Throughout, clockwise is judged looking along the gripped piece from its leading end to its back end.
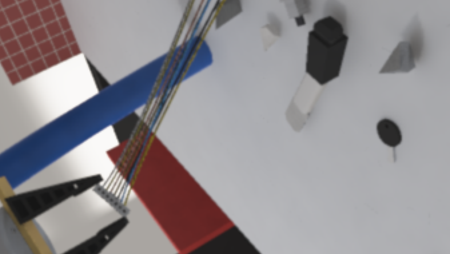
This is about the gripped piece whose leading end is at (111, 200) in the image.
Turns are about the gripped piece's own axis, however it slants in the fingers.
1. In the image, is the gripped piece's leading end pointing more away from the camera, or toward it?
Toward
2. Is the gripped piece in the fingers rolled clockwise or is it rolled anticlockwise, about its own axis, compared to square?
Anticlockwise
